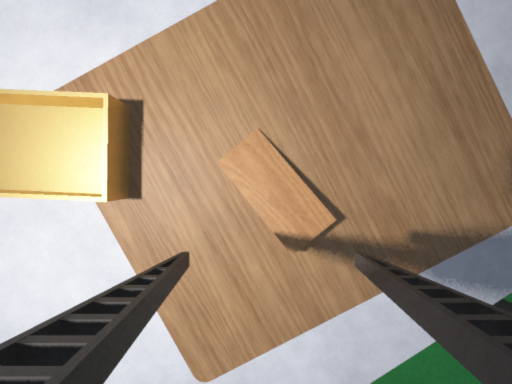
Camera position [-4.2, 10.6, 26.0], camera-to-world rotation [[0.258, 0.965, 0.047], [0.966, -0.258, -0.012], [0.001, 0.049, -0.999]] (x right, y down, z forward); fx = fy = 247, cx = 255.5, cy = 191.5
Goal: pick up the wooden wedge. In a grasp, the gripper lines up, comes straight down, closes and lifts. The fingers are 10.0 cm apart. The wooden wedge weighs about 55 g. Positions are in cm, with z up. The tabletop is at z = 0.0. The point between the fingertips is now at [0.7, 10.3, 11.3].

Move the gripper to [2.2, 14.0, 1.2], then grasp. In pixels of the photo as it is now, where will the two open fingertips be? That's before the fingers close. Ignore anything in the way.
[255, 231] and [354, 232]

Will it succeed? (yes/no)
no
